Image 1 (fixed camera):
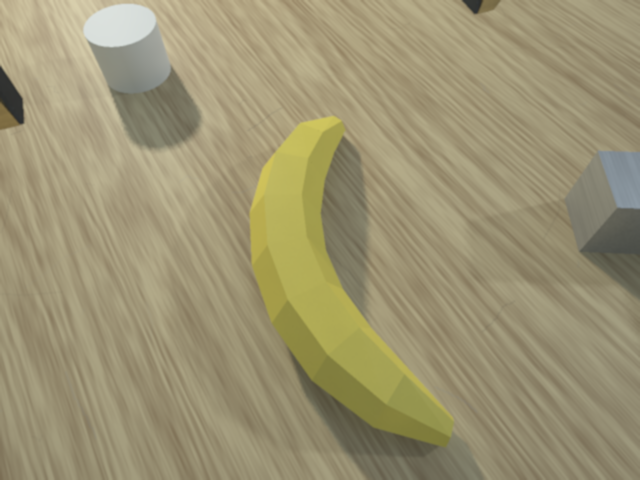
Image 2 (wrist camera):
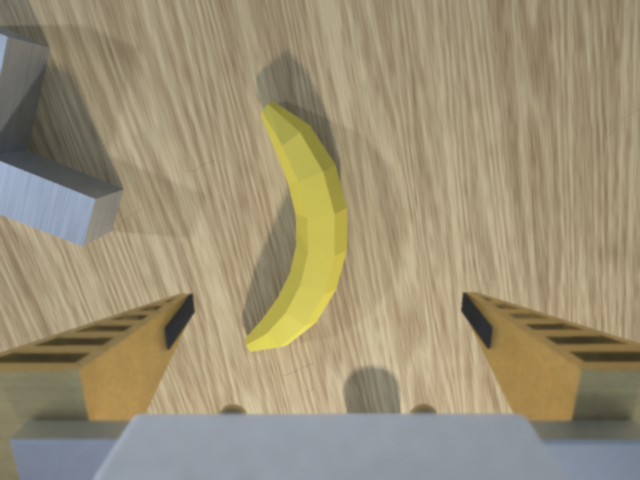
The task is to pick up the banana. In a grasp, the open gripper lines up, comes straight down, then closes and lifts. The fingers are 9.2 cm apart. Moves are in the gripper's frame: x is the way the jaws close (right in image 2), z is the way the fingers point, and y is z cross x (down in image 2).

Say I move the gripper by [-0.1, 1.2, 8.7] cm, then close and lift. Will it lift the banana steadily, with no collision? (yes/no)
no

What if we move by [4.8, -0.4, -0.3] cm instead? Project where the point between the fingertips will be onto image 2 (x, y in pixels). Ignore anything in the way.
[472, 293]

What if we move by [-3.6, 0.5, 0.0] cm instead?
[223, 316]
